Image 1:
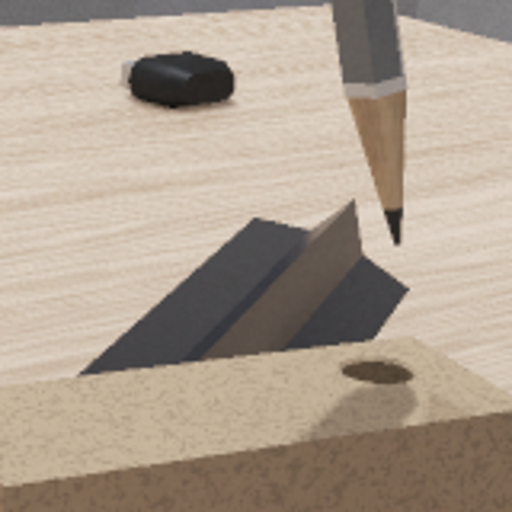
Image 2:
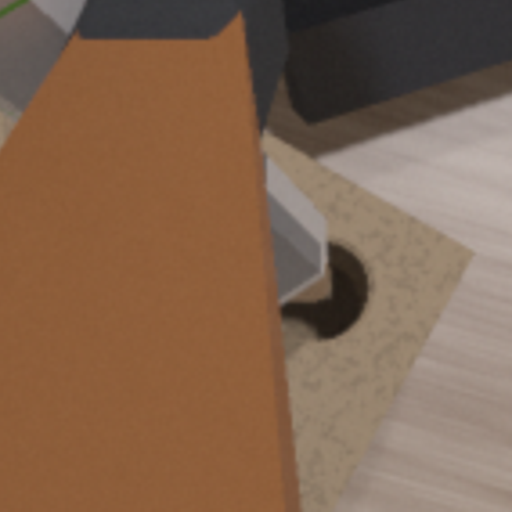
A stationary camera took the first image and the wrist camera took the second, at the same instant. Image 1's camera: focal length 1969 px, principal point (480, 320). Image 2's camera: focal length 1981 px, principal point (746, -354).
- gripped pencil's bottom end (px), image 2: (326, 294)
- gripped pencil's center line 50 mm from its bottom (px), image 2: (184, 167)
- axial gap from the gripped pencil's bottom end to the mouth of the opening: 16.9 mm
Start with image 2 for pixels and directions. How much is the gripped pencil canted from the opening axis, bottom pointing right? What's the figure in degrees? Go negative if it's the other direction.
+12
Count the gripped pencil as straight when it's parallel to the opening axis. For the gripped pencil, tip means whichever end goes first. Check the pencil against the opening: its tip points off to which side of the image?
Right
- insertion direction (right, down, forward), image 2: [-0.21, 0.35, 0.91]
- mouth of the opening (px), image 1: (378, 369)
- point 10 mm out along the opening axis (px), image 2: (321, 285)
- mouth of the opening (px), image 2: (320, 291)
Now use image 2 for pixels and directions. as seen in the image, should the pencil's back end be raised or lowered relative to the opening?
it should be lowered.
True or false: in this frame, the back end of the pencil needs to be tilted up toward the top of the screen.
False
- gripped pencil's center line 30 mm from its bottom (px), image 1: (365, 12)
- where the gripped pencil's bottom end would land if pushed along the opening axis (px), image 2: (324, 303)
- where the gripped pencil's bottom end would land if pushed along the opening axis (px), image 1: (387, 371)
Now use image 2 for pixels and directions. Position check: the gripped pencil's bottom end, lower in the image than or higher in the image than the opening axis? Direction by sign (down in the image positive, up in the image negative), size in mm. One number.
+1.2
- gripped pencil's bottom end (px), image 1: (397, 244)
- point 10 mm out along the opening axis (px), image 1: (384, 295)
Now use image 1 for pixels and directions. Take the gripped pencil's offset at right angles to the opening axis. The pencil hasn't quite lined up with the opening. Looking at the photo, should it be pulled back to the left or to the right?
It should be pulled back to the left.
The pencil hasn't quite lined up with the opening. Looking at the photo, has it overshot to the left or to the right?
It has overshot to the right.
